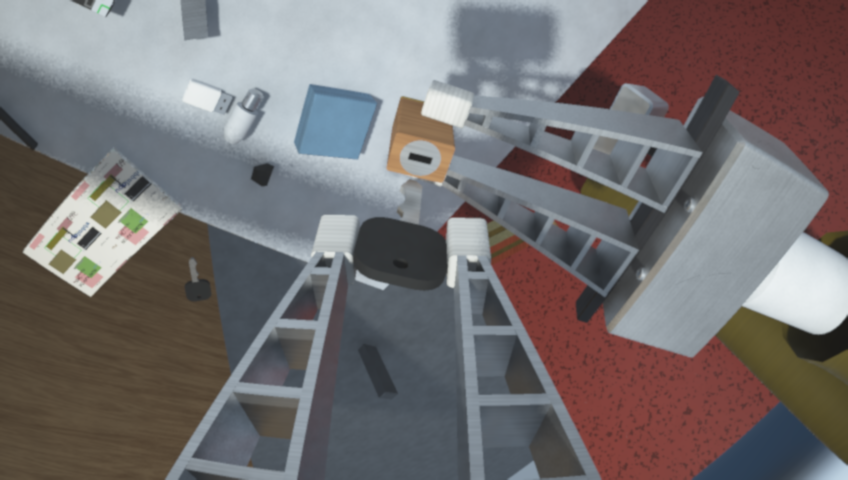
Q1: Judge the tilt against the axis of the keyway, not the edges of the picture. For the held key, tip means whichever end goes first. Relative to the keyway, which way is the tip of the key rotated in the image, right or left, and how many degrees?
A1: Right, 2.4 degrees

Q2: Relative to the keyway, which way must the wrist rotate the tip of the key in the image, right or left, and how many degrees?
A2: Left, 2.4 degrees

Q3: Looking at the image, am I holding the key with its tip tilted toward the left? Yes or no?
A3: No

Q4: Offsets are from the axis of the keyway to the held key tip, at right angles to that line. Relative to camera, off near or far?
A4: Far

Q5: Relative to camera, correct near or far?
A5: Near

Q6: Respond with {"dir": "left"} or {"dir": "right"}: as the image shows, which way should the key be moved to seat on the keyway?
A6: {"dir": "right"}

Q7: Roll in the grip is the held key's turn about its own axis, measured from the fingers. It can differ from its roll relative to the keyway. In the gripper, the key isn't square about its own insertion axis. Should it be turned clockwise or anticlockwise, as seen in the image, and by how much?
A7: anticlockwise, 12.5°

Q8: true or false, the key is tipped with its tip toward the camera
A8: false

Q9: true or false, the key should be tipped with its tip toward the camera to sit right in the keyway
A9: true
